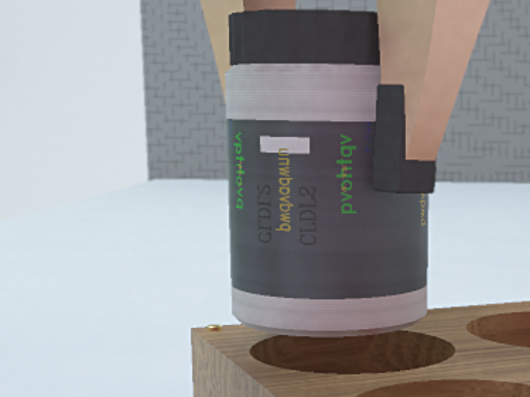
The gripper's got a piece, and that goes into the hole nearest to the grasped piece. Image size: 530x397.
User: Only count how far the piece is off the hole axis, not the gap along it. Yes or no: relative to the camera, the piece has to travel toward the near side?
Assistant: Yes
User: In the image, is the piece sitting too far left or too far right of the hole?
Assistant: Left
